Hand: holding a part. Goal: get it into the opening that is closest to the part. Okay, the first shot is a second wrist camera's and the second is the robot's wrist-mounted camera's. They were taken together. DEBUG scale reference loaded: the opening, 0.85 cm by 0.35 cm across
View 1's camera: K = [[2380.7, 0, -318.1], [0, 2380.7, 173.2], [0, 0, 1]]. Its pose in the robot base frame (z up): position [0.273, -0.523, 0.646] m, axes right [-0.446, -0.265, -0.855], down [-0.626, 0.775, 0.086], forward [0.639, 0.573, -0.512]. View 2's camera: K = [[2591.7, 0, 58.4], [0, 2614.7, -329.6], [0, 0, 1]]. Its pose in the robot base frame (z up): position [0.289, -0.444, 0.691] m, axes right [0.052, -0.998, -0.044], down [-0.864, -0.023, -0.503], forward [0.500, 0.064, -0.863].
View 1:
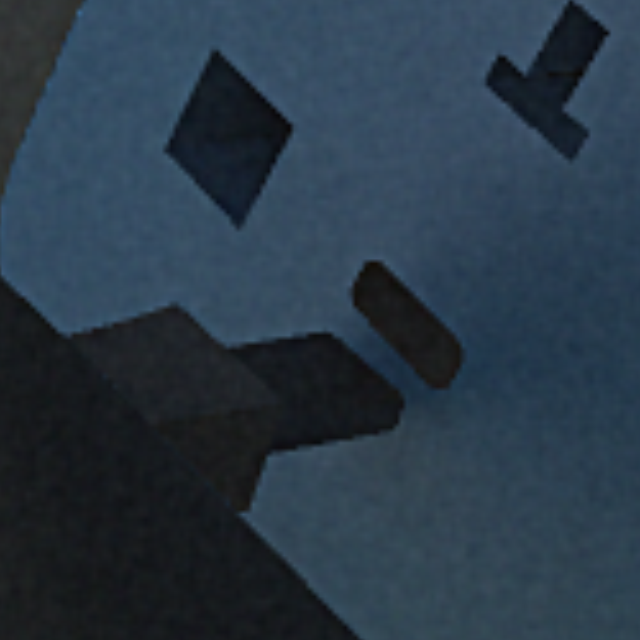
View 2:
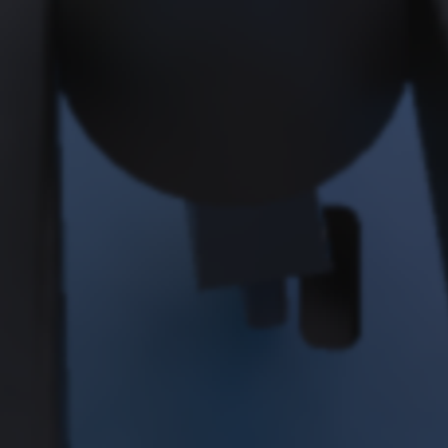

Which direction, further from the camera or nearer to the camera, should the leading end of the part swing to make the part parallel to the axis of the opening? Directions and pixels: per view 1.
Further
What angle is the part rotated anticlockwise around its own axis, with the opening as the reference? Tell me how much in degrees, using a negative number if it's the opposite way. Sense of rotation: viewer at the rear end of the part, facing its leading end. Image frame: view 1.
10
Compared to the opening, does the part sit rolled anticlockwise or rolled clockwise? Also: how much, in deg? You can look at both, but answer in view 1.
10 deg anticlockwise
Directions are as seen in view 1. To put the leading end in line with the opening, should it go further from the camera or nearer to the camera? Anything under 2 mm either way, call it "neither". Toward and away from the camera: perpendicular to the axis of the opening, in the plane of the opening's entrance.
Nearer
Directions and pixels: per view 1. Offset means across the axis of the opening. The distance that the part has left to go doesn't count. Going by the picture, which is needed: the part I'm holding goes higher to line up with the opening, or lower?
higher
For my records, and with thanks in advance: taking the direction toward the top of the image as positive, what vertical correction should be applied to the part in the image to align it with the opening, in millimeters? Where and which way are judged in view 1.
+2.6 mm
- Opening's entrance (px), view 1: (405, 324)
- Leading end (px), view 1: (360, 380)
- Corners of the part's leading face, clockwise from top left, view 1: (325, 326), (410, 399), (397, 435), (314, 361)
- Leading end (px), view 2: (259, 267)
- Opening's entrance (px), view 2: (330, 276)
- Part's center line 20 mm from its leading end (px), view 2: (242, 121)
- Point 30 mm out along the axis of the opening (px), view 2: (359, 82)
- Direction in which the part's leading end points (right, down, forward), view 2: [0.11, 0.56, 0.82]
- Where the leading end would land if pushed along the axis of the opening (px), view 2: (258, 273)
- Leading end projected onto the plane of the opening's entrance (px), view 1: (374, 377)
